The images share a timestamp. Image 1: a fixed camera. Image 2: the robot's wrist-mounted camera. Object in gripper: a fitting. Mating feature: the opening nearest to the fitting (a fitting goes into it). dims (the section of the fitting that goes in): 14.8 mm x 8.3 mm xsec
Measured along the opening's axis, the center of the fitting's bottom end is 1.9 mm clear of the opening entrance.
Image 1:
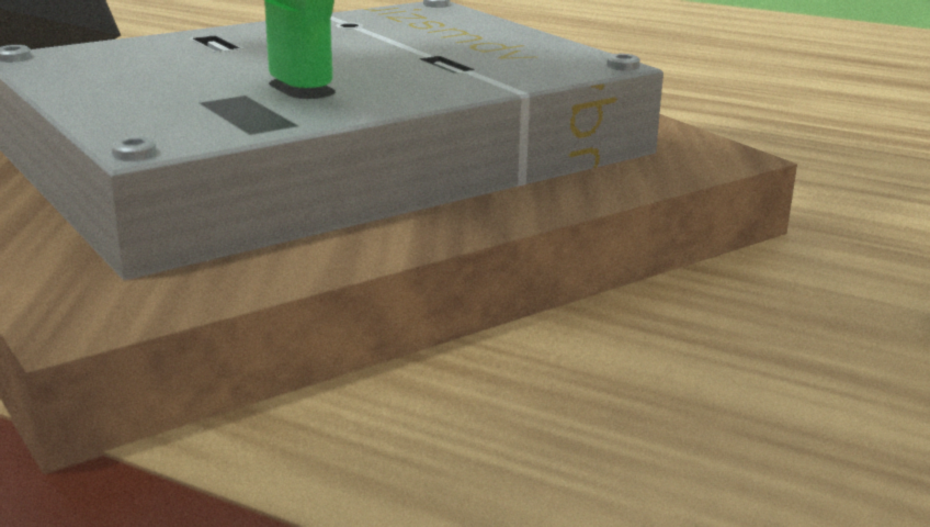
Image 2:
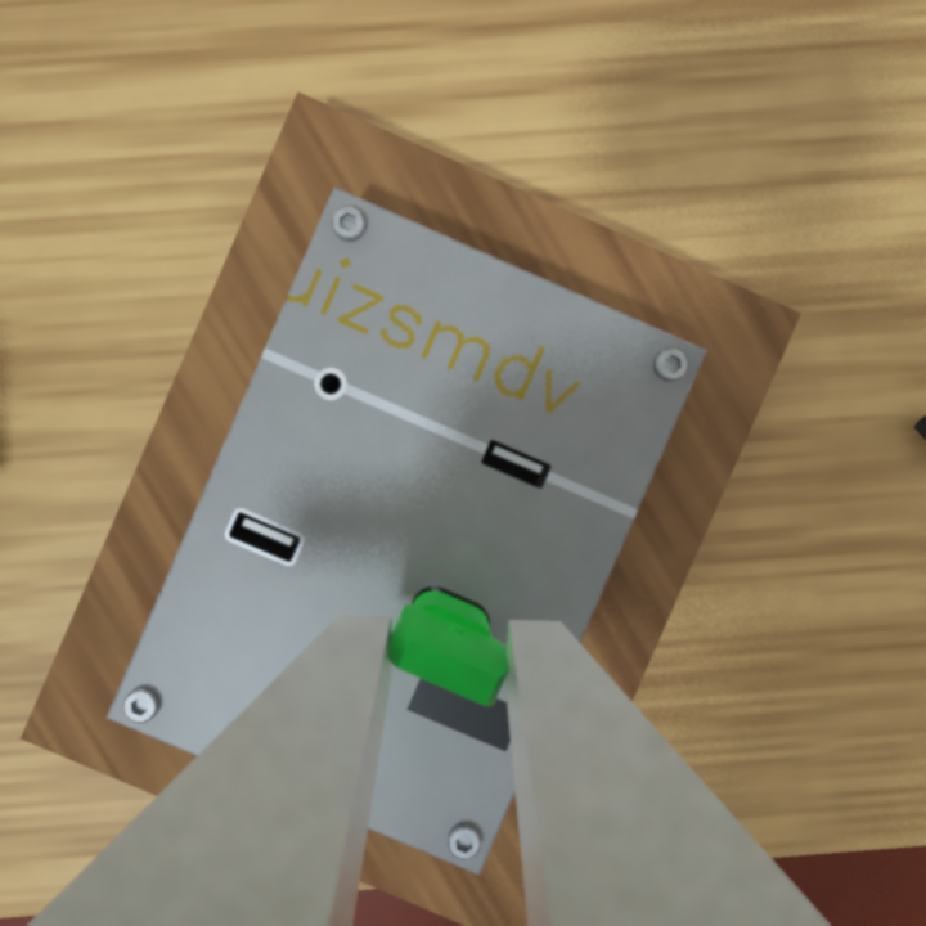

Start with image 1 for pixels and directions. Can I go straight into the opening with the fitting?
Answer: Yes. It's lined up and straight, so guide it straight in.

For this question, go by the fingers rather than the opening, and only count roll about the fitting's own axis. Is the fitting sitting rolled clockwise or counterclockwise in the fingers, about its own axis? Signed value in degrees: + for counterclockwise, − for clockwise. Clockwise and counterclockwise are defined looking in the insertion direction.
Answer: -22
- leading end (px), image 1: (300, 77)
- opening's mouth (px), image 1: (301, 87)
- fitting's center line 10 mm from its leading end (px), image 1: (297, 20)
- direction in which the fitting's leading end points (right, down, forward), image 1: [-0.02, 0.91, 0.42]
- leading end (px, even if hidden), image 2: (449, 619)
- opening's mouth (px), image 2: (450, 616)
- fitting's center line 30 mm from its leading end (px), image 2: (448, 666)
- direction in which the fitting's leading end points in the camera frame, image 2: [-0.01, -0.01, 1.00]
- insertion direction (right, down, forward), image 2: [-0.01, -0.01, 1.00]
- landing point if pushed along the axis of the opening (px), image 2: (450, 617)
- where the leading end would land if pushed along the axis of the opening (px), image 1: (301, 87)
